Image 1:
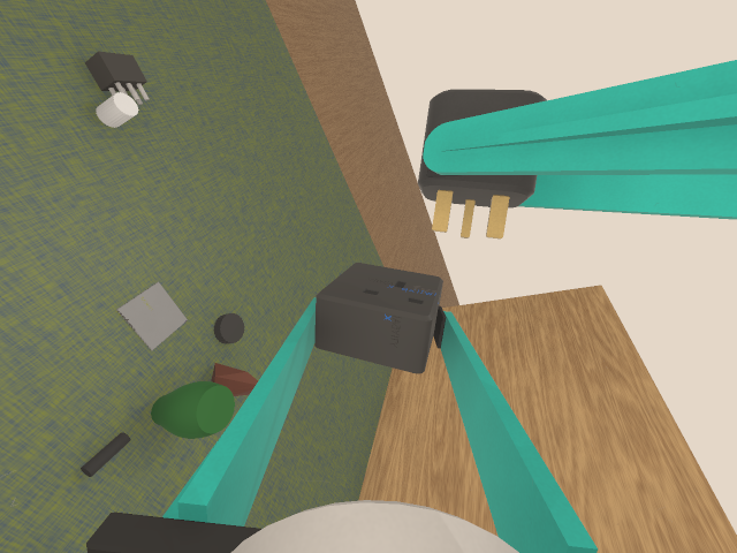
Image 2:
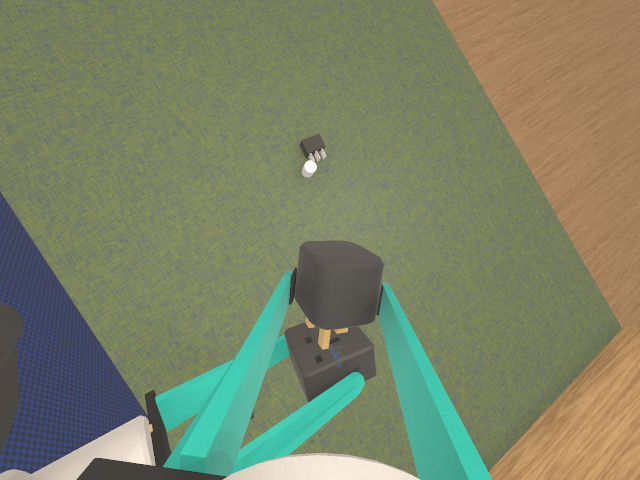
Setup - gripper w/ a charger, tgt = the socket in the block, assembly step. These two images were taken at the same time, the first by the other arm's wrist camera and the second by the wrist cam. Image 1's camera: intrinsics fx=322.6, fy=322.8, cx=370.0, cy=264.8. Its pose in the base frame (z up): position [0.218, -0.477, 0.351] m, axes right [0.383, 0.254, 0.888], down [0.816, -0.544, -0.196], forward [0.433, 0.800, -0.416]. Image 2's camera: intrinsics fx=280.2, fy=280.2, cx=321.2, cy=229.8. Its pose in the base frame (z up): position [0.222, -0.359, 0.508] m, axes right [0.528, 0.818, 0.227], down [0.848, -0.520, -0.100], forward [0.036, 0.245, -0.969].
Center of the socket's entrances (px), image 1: [397, 289]
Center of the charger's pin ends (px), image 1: [465, 236]
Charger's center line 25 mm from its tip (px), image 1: [474, 180]
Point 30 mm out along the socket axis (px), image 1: [403, 231]
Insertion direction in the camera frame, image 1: [-0.08, 0.94, 0.32]
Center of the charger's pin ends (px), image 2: [330, 333]
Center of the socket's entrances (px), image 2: [325, 343]
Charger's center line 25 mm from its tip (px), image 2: [334, 297]
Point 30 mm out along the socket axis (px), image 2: [319, 311]
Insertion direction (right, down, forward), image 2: [0.15, 0.93, 0.34]
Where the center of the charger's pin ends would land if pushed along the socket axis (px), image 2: [336, 372]
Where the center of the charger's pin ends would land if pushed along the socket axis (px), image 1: [453, 302]

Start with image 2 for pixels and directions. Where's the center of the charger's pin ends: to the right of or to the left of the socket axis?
Right

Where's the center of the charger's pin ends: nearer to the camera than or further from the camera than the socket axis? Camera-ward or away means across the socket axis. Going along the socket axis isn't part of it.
Nearer

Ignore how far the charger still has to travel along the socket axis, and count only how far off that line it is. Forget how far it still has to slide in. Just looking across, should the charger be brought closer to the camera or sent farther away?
farther away

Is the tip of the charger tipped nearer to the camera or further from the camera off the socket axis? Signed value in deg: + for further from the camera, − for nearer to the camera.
-6

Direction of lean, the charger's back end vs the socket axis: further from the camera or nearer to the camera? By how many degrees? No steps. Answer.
6° further

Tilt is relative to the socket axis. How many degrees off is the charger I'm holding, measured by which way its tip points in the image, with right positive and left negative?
-15°

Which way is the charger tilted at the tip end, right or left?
Left

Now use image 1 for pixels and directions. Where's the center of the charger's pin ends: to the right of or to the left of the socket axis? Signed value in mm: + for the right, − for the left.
27.9

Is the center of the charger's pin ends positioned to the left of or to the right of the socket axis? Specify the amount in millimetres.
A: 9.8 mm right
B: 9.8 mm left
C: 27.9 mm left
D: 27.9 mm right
D

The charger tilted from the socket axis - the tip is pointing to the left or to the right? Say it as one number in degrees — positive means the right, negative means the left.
0
